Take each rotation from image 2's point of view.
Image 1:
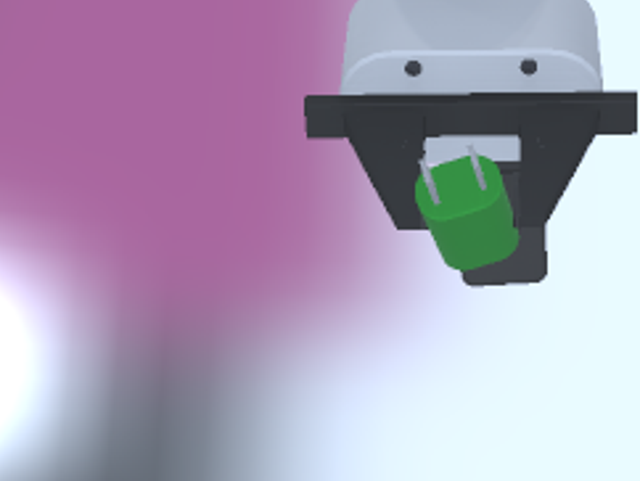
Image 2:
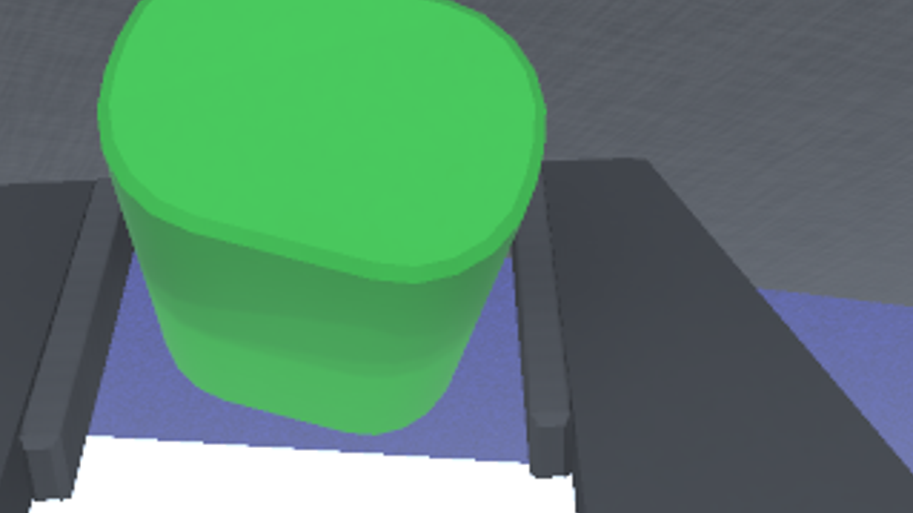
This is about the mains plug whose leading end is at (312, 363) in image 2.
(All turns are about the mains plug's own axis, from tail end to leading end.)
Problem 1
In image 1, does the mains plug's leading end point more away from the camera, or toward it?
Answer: Toward

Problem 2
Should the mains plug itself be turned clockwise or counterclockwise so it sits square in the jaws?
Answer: Counterclockwise

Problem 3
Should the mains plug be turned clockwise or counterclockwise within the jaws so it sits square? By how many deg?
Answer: Counterclockwise, 16°
